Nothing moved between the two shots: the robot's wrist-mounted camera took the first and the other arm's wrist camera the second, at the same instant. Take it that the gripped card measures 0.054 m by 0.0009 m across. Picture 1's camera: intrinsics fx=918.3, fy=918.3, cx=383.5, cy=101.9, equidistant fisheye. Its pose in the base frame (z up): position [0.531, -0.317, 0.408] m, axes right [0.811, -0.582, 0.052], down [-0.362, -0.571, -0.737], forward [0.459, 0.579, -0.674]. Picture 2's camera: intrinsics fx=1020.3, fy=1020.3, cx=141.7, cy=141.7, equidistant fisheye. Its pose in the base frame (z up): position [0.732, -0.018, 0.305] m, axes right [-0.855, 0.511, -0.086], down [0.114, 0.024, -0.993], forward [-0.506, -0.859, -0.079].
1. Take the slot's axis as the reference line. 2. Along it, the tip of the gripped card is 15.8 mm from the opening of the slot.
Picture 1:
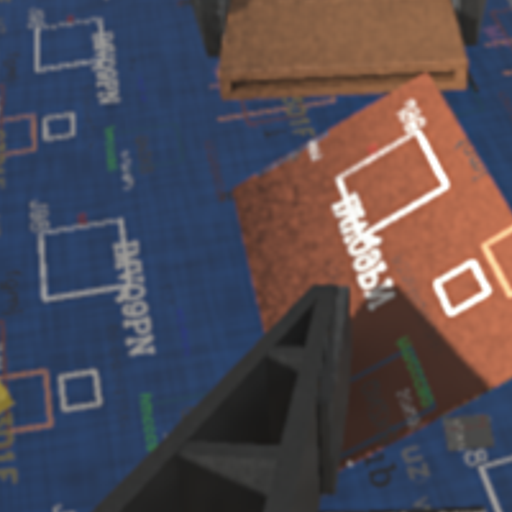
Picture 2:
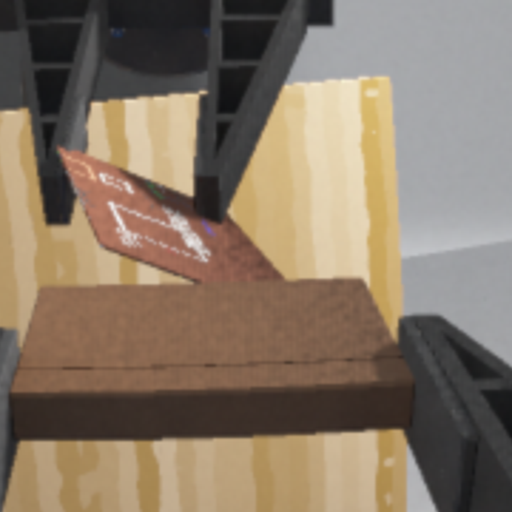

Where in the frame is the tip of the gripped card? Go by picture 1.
x=328, y=131
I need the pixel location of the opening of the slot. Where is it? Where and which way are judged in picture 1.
x=343, y=81
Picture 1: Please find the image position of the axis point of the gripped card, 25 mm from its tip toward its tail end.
x=353, y=196
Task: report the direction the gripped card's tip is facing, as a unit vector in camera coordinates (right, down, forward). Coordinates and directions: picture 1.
[-0.26, -0.52, 0.81]
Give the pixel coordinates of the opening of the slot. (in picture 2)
x=202, y=303
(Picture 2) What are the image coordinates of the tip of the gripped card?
x=219, y=290
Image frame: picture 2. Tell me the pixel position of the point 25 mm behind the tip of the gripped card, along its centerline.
x=191, y=249
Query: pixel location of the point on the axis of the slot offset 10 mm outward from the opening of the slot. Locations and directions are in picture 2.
x=200, y=283
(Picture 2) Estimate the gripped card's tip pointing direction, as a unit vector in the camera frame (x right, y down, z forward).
[0.19, 0.24, -0.95]
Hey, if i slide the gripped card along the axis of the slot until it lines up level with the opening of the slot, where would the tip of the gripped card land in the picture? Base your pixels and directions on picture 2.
x=224, y=320
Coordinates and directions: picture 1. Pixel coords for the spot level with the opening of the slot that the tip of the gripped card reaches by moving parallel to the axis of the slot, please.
x=327, y=95
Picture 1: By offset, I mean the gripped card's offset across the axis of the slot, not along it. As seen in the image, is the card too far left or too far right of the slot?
Too far left
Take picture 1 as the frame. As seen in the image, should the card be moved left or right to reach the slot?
Right
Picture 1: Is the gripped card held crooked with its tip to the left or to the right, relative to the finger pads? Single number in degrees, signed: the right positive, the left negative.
-17
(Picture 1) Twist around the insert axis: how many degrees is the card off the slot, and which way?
27°, counterclockwise
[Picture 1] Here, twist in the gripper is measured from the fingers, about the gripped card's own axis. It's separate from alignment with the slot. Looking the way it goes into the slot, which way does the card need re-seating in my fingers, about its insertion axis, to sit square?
Clockwise
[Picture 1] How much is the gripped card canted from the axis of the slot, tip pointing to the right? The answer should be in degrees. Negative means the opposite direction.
-12
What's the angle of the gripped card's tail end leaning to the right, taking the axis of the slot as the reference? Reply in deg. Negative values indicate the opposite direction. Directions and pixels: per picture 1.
12
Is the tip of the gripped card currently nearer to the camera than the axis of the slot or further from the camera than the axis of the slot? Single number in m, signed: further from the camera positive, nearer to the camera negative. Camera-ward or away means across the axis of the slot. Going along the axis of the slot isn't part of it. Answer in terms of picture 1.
0.0040
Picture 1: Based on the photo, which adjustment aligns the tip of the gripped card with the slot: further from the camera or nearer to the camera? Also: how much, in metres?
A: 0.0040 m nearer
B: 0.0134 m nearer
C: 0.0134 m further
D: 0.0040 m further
A
